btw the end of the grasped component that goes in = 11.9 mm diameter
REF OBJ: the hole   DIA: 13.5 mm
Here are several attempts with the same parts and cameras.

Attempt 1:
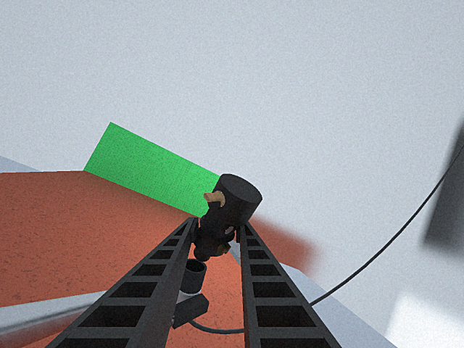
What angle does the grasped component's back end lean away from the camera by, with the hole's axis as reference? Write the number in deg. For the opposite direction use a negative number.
-19

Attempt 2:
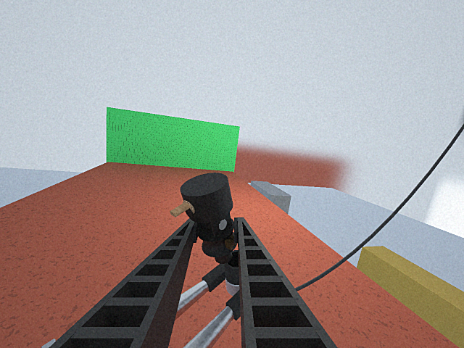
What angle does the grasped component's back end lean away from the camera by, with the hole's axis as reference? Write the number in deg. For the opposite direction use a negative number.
-4

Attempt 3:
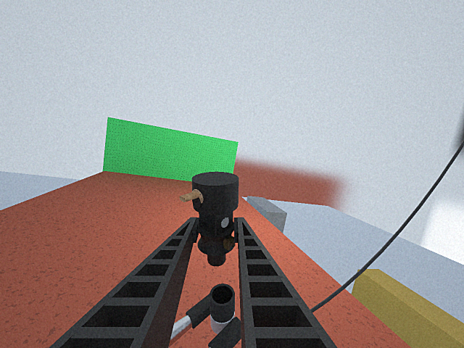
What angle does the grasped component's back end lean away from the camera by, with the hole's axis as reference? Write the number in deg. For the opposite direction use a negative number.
0

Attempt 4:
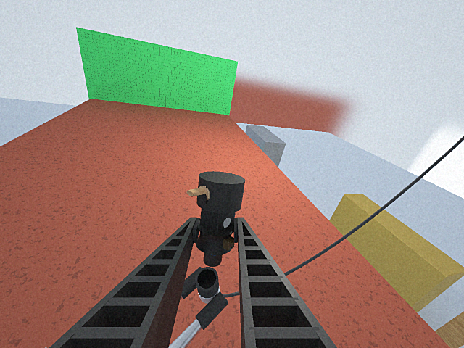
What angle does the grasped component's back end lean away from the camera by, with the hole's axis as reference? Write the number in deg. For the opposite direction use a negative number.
23

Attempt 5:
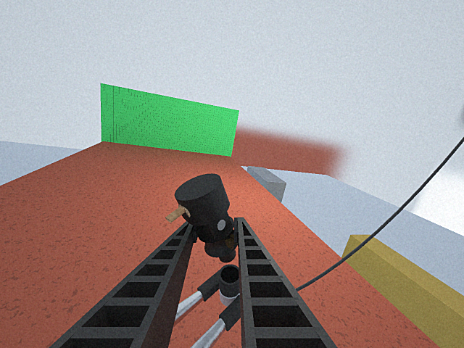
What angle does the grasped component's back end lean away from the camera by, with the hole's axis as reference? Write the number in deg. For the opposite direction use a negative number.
0

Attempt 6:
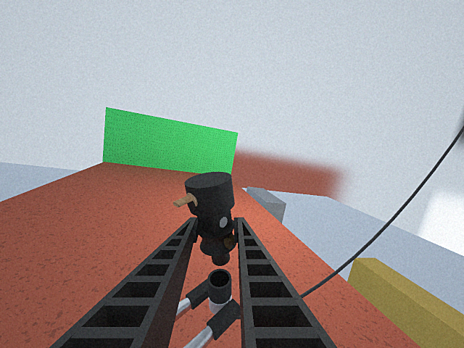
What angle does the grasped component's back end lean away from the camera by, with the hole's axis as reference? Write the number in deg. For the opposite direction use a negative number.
2

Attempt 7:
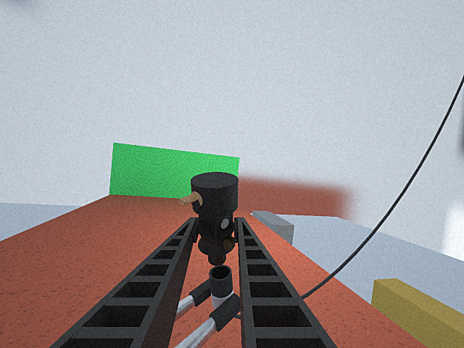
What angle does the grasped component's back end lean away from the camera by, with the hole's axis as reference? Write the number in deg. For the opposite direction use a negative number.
-8

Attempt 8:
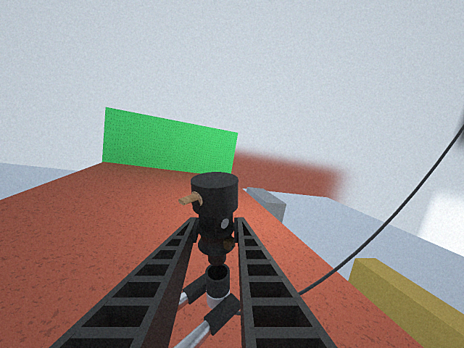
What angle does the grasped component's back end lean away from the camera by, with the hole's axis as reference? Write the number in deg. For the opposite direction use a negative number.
0
